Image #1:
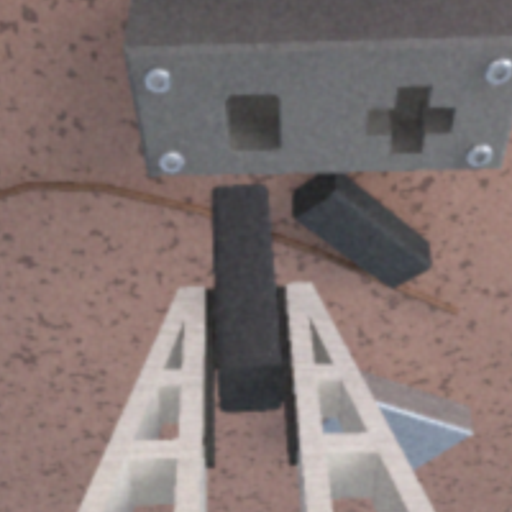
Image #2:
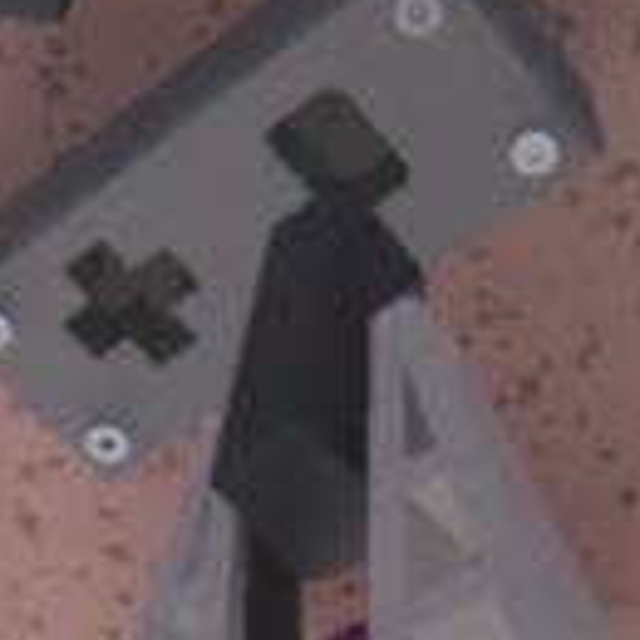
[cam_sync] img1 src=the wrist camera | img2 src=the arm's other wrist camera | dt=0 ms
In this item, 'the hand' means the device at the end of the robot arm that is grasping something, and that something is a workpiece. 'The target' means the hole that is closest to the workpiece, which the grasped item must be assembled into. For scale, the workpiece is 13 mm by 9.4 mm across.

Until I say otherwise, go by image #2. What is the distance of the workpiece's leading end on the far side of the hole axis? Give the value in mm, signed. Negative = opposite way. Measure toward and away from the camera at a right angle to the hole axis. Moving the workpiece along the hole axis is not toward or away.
-1
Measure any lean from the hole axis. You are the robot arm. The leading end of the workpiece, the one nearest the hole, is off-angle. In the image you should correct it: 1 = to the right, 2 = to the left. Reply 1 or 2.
2
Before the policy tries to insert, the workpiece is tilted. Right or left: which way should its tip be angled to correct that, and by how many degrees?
Left, 3 degrees
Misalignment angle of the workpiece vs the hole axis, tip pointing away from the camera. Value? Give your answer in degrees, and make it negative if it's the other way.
-2
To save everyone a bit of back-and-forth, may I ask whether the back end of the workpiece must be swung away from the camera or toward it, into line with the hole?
Toward
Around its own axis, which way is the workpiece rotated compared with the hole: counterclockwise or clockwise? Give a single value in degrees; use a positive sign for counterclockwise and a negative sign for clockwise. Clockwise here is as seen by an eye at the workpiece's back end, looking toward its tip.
-1
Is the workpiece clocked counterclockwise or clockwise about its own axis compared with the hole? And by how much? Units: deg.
1 degree clockwise
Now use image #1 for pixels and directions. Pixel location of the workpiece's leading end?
(240, 212)
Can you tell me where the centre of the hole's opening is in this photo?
(253, 125)
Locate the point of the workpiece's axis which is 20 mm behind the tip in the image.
(245, 306)
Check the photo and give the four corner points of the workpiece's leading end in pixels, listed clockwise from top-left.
(210, 186), (268, 183), (268, 236), (214, 239)
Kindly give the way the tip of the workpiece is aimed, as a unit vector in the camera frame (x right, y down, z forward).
[-0.04, -0.82, 0.57]
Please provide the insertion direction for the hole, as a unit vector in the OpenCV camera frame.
[0.02, -0.82, 0.57]
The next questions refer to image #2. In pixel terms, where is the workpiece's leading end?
(348, 256)
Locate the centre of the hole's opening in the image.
(338, 155)
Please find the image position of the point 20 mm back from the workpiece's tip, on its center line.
(326, 385)
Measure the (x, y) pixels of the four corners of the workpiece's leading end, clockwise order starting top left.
(262, 230), (346, 176), (434, 282), (350, 331)
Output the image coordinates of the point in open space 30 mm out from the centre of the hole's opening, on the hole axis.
(326, 305)
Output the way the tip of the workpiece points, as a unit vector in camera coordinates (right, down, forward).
[0.10, -0.61, 0.79]
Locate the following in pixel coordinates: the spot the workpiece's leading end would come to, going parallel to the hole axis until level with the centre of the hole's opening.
(355, 149)
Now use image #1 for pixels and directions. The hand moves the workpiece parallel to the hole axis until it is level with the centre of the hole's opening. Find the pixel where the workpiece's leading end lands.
(243, 123)
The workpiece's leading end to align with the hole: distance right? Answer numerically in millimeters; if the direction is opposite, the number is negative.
2
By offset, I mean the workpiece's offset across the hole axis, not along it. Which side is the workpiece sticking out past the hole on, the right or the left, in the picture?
left
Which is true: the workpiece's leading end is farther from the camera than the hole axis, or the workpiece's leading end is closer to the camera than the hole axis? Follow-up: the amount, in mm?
0 mm
